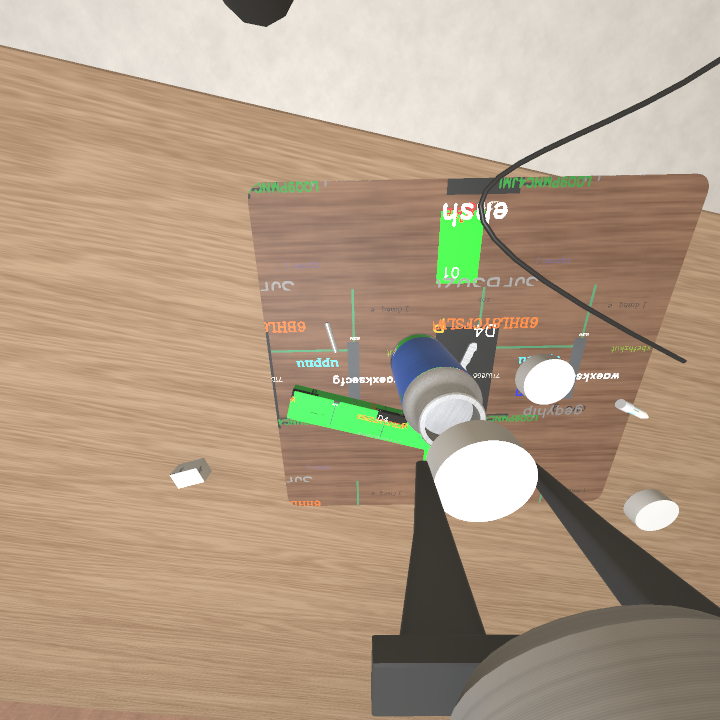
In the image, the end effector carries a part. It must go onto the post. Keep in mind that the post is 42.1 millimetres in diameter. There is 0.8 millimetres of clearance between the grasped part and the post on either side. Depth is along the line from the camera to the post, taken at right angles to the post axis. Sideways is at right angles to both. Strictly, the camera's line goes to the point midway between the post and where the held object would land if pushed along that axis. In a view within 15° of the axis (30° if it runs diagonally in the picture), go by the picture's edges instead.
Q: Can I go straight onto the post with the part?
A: Yes. It's lined up and straight, so slide it straight on.
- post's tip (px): (452, 423)
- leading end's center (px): (472, 459)
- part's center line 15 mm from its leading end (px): (483, 481)
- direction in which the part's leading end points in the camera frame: [0.00, -0.35, 0.94]
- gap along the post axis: 32.7 mm
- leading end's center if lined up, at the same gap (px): (472, 458)
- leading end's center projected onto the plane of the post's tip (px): (452, 424)
